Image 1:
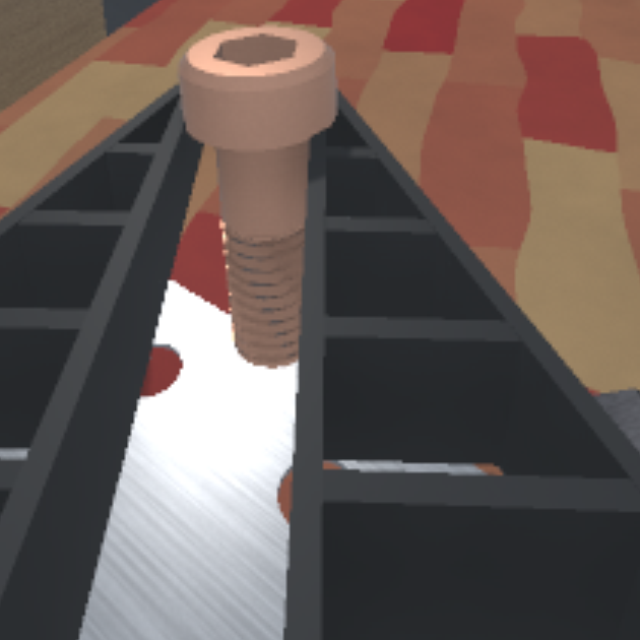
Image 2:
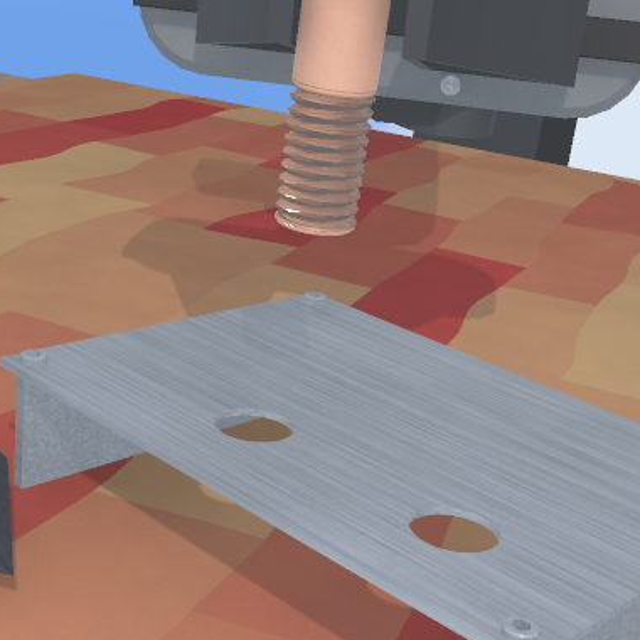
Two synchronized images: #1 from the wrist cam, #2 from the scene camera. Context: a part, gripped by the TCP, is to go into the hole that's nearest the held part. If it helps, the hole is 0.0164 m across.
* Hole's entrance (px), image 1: (317, 493)
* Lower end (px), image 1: (275, 336)
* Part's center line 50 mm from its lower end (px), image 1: (258, 81)
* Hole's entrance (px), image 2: (254, 424)
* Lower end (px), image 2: (314, 223)
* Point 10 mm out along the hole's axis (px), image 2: (259, 379)
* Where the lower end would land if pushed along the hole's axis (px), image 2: (289, 427)
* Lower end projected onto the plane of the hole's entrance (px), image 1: (282, 501)

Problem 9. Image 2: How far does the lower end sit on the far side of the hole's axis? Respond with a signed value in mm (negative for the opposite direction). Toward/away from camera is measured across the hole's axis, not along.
1.0

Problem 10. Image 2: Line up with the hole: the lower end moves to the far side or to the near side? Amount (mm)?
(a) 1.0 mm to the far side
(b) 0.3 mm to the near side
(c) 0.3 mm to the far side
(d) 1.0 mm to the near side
d

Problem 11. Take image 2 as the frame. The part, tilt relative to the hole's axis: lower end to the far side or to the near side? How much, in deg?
Far side, 3°

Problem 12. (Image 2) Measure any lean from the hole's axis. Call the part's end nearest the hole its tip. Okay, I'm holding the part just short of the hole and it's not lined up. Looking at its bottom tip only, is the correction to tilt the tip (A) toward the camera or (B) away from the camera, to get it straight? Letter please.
A

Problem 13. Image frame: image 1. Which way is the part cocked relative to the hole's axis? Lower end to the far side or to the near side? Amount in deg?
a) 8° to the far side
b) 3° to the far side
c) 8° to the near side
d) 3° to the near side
d

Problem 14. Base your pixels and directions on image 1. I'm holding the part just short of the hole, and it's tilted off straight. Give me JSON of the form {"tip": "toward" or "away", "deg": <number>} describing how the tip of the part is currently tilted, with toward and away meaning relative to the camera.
{"tip": "toward", "deg": 3}
